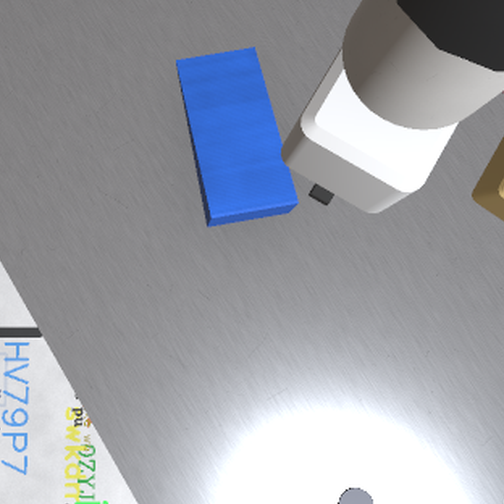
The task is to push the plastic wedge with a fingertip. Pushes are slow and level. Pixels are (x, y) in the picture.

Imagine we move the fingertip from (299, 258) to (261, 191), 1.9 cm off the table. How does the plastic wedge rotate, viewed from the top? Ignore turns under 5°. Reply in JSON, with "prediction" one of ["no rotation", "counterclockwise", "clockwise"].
{"prediction": "no rotation"}
